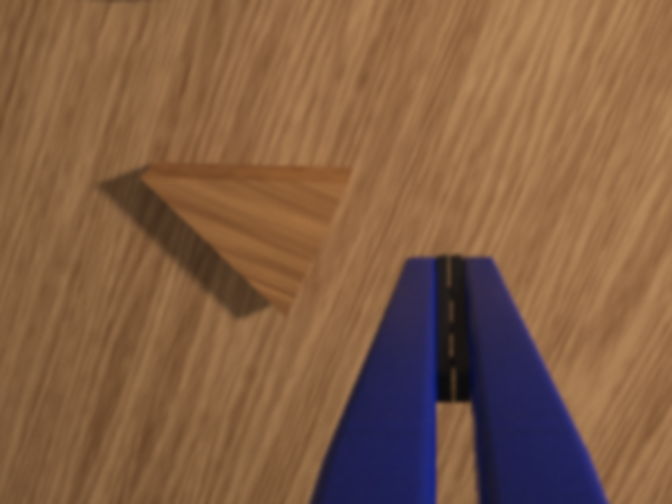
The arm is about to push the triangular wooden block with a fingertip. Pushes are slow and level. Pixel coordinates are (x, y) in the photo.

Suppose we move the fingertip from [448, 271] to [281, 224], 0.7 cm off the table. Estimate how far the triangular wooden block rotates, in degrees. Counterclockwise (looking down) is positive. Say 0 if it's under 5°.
0
